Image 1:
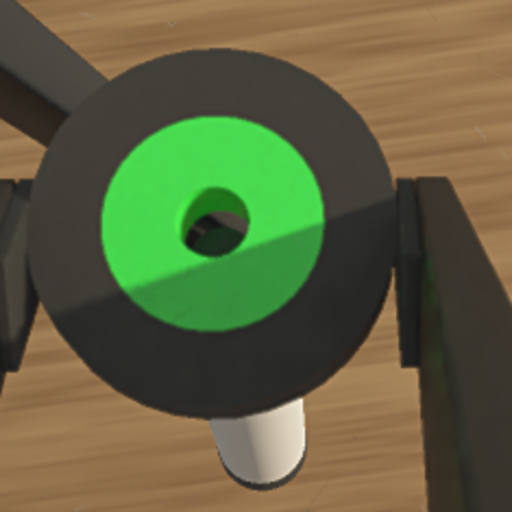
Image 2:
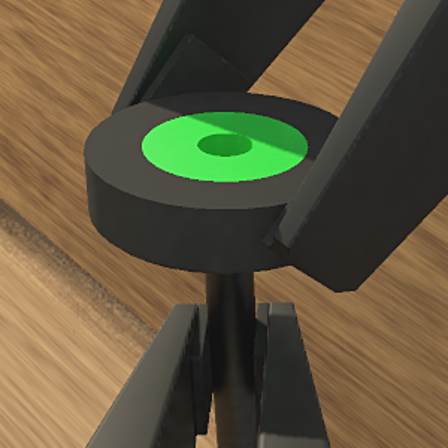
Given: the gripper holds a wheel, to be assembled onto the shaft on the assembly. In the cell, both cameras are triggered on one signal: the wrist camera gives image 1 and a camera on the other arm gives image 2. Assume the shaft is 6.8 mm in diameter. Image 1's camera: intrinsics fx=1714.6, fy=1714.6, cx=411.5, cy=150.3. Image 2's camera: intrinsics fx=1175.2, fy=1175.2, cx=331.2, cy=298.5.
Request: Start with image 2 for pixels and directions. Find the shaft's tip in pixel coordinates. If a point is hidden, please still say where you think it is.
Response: (227, 243)
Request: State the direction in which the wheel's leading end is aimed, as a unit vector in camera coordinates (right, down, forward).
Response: [-0.04, 0.85, 0.53]
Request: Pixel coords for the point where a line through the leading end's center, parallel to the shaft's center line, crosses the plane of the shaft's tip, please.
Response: (228, 242)
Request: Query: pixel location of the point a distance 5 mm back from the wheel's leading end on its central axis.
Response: (225, 174)
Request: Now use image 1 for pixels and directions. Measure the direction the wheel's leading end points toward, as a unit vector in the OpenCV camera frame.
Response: [-0.04, 0.29, 0.95]
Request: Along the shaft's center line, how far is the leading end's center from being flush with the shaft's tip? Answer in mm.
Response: 5.3 mm
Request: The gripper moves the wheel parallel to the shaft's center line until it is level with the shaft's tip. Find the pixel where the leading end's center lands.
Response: (222, 259)
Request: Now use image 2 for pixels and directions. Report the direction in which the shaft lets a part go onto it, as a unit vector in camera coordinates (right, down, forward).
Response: [0.00, 0.84, 0.54]
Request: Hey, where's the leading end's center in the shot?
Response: (226, 208)
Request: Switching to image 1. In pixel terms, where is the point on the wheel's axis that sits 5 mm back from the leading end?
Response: (216, 232)
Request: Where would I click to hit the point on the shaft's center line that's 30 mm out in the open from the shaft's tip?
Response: (203, 163)
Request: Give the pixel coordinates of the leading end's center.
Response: (219, 244)
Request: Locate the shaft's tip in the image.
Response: (223, 258)
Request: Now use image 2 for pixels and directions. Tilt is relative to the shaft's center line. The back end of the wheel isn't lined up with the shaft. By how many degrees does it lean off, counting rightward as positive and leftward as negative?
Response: +3°
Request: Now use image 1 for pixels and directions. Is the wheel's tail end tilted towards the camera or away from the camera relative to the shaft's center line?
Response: towards
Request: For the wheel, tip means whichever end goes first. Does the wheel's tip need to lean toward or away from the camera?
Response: It needs to lean toward the camera.
